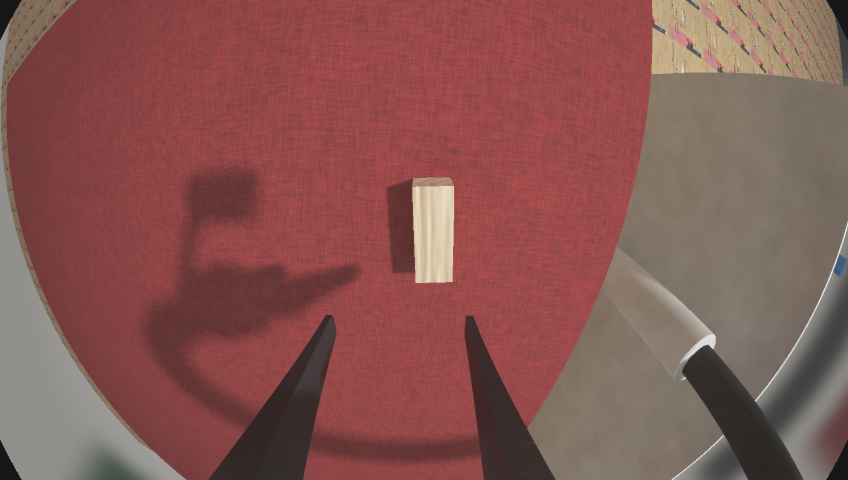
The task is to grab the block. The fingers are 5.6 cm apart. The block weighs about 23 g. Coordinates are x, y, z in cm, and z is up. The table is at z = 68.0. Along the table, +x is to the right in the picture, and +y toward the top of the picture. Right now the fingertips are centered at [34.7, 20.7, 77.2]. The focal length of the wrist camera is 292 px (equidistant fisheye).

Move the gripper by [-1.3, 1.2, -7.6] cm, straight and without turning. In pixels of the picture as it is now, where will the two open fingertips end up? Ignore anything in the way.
[343, 232] and [430, 231]

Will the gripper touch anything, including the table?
Yes

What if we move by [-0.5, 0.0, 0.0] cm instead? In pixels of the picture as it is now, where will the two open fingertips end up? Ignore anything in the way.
[324, 322] and [454, 324]

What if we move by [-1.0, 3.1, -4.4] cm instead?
[330, 220] and [437, 219]
